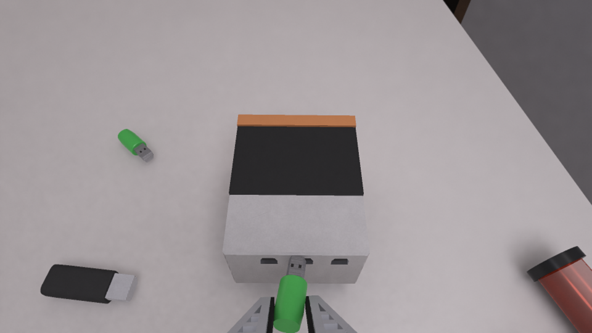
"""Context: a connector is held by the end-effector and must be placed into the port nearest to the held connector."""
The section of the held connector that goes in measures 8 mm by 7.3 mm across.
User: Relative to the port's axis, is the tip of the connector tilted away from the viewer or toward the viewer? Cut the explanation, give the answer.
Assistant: away
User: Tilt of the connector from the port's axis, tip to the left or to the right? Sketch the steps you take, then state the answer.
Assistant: Tip at (297, 260)
30 mm back along its center line: (287, 321)
If it were straight, that would be at (297, 329)
The difference has a component of 9.9 px to the left
At about 2.43 px/mm, that's 9.9 / 2.43 = 4.1 mm
Its tail end leans asin(4.1 / 30) = 8° that way, so its tip points to the right
=> right
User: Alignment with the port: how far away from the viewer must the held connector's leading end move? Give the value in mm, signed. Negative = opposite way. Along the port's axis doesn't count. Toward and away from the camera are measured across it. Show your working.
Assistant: Tip at (297, 260), port at (304, 261)
Gap along the axis ≈ 1.5 mm
Pushed straight in, it lands at (297, 257)
Its miss has a component of 3.8 px toward the viewer
Scale that way ≈ 0.77 px/mm
Offset = 3.8 / 0.77 = 4.9 mm
=> 4.9
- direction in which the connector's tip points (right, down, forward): [0.14, -0.60, 0.79]
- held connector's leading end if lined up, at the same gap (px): (304, 264)
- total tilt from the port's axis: 19°
